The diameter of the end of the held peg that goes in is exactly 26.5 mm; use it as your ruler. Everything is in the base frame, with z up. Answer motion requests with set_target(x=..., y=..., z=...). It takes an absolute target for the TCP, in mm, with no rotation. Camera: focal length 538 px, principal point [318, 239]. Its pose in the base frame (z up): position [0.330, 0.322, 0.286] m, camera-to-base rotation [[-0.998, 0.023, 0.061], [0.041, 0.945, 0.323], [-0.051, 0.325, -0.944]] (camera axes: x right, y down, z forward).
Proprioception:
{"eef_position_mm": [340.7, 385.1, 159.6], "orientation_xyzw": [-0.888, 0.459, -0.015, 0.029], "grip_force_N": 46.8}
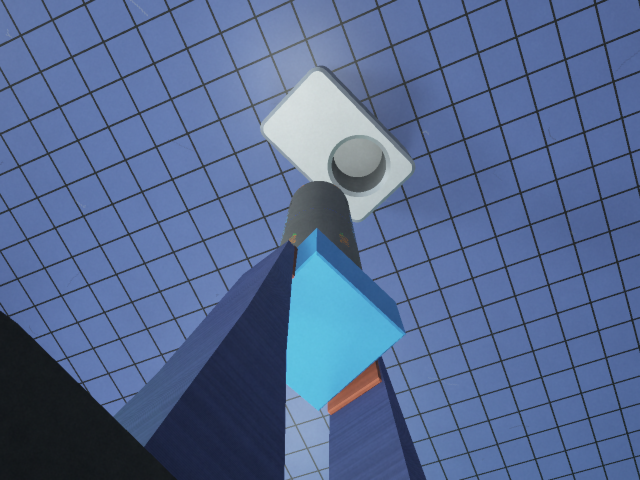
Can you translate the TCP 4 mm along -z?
set_target(x=340.7, y=385.1, z=155.6)

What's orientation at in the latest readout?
[-0.888, 0.459, -0.015, 0.029]

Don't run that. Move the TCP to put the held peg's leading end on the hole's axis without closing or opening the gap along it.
set_target(x=322.3, y=372.3, z=159.6)
